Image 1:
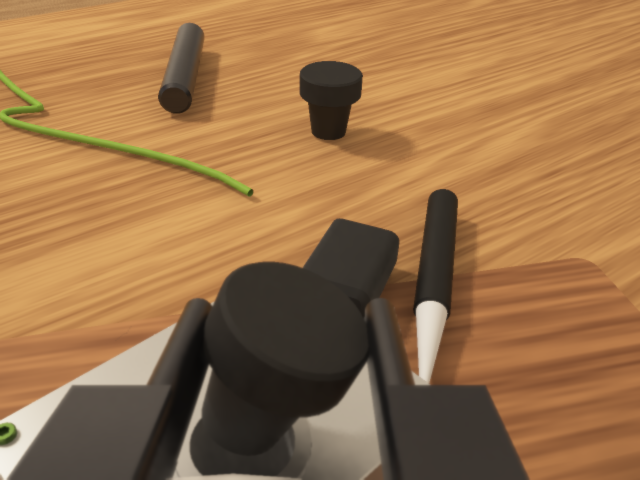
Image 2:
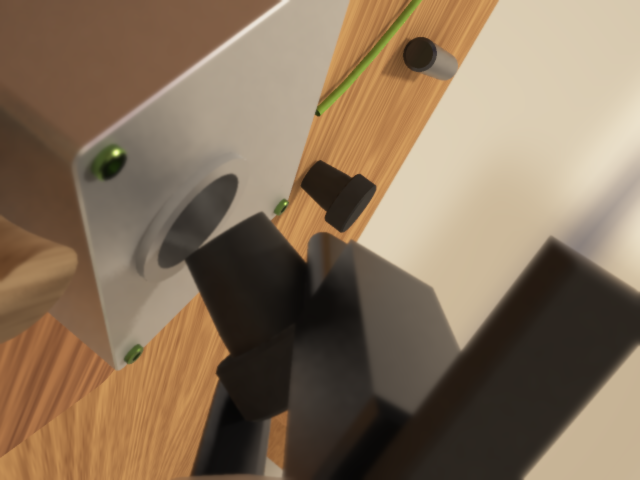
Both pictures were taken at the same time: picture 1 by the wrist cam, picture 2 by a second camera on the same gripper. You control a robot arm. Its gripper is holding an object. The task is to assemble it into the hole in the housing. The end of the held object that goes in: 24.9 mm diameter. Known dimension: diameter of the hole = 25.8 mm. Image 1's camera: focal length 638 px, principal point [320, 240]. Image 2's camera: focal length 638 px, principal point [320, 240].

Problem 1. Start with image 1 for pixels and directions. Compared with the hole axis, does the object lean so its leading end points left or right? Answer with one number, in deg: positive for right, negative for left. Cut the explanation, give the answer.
-22
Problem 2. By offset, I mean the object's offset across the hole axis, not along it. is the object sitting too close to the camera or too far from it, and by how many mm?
too far from the camera, 2 mm
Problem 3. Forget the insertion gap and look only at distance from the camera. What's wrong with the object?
Too far from the camera.
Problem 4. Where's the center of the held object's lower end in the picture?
[241, 419]
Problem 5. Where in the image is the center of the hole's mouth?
[242, 440]
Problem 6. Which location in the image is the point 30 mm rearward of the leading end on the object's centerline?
[287, 334]
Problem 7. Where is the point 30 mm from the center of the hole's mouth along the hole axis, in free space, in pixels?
[237, 356]
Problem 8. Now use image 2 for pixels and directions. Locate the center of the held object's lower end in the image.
[224, 235]
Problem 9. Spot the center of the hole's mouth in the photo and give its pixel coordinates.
[199, 221]
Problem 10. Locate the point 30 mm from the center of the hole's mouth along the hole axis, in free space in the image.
[307, 306]
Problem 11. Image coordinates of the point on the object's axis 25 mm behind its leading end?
[285, 331]
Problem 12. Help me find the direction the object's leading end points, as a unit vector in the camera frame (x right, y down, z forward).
[-0.54, -0.84, -0.01]
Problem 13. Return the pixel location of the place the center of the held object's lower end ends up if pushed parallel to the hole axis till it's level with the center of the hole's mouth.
[204, 220]
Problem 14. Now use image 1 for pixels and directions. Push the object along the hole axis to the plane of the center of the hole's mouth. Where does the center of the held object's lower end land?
[242, 434]
